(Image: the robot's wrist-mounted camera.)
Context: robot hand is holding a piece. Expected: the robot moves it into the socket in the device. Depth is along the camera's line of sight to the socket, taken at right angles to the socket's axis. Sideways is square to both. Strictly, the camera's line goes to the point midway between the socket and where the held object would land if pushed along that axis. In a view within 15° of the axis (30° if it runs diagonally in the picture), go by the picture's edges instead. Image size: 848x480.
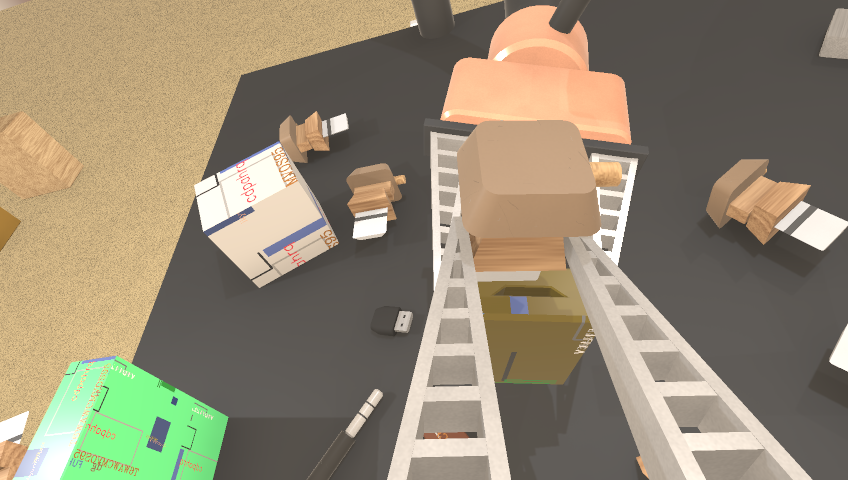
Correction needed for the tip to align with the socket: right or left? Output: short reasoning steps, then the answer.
Tip at [501, 277], socket at [528, 290]
Gap along the axis ≈ 8.6 mm
Pushed straight in, it lands at [498, 289]
Its miss has a component of 29.5 px left
Scale that way ≈ 2.63 px/mm
Offset = 29.5 / 2.63 = 11.2 mm
So: Right

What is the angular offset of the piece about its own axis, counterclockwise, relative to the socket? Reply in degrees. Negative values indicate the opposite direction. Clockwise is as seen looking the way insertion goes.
3

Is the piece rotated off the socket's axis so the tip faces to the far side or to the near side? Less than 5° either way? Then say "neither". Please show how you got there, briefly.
If it were straight, the piece would be seen about 34° from end-on
It's seen about 32° from end-on
Its tail end leans 34 - 32 = 2° to the near side, so its tip points to the far side
So: neither

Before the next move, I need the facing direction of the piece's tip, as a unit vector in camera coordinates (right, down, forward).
[-0.01, 0.60, 0.80]

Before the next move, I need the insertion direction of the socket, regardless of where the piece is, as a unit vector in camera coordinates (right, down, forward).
[-0.01, 0.62, 0.79]
